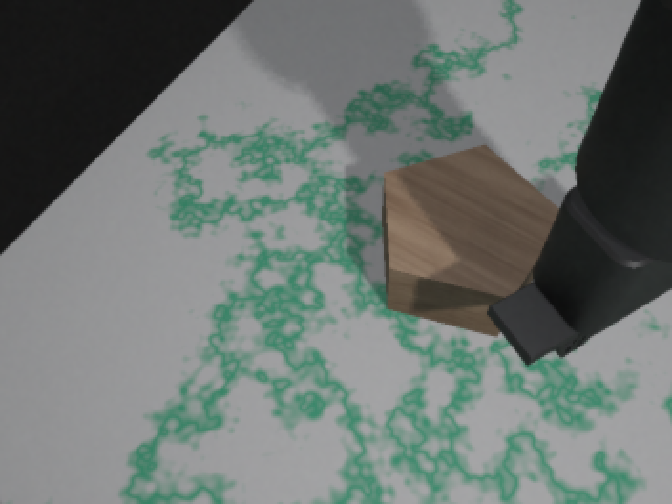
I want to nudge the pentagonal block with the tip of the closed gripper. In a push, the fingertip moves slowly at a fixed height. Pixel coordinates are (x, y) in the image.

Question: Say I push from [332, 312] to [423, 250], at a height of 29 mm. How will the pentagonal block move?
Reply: It slides along with almost no turn.
